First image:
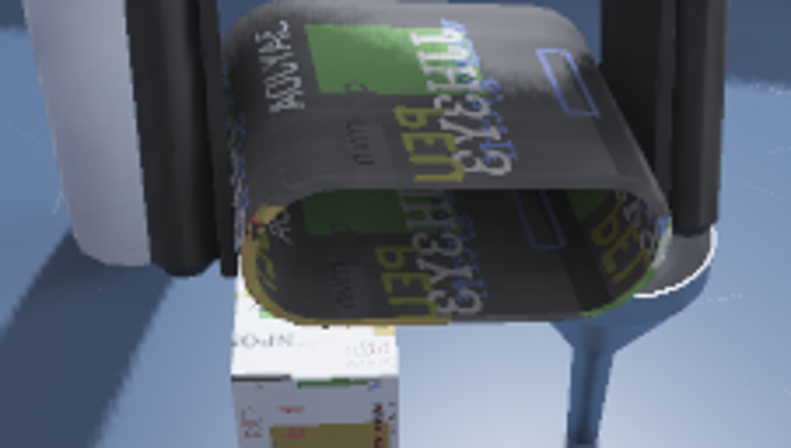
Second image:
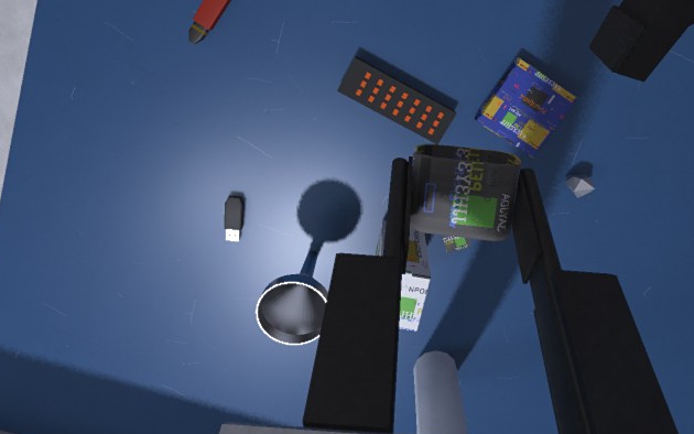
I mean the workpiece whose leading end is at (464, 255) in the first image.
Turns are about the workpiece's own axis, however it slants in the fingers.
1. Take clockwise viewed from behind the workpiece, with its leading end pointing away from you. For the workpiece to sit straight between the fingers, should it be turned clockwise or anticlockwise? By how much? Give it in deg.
5 deg clockwise

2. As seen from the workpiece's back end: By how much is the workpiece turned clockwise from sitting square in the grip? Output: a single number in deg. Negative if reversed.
-5

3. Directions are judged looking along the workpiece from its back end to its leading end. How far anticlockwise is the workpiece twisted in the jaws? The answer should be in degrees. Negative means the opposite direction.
5
